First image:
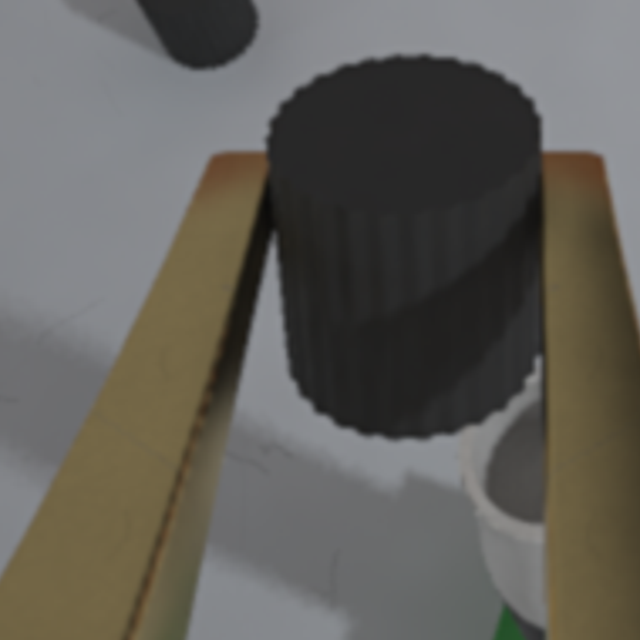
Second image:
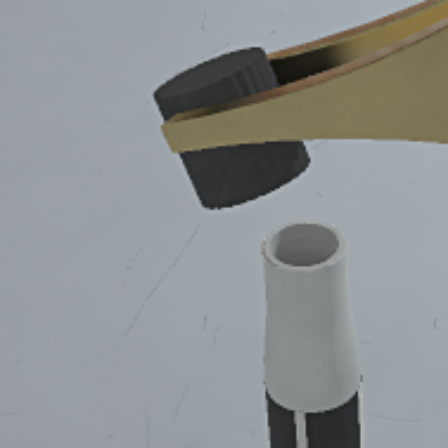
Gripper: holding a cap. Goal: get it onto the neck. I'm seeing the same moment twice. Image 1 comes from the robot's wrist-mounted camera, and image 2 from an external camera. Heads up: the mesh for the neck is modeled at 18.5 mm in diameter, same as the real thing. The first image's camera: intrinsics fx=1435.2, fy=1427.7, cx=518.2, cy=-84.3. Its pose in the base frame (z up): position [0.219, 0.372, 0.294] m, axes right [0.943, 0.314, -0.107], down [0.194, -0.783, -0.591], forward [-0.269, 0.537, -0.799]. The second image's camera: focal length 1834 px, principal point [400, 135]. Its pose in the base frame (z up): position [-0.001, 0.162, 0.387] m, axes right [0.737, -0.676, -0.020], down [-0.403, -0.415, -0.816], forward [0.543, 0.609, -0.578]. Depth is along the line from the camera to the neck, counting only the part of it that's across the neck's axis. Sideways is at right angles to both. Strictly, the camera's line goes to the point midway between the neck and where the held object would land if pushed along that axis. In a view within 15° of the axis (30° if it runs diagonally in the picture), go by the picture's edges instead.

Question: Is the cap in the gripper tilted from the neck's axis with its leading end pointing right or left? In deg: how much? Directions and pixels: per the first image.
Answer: left, 15°
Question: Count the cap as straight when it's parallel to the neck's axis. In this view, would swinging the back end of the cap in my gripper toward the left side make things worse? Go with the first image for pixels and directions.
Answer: No
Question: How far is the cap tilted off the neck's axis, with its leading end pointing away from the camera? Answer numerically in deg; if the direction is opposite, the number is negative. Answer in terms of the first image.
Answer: -23
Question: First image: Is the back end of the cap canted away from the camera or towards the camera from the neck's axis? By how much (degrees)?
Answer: away, 23°
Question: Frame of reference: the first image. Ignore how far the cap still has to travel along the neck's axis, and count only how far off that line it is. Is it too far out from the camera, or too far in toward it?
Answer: Too far out from the camera, 8 mm.
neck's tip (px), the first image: [541, 450]
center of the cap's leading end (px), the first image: [414, 343]
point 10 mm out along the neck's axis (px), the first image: [532, 421]
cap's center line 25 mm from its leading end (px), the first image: [405, 132]
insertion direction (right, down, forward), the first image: [0.11, 0.59, 0.80]
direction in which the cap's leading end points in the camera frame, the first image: [0.00, 0.89, 0.45]
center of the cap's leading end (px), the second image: [256, 182]
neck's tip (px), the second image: [304, 244]
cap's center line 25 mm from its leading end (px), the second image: [209, 74]
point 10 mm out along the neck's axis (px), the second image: [301, 208]
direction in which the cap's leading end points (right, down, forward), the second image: [0.36, 0.89, 0.26]
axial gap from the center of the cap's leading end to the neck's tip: 23 mm
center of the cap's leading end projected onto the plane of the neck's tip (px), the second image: [263, 265]
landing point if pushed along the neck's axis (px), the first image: [448, 415]
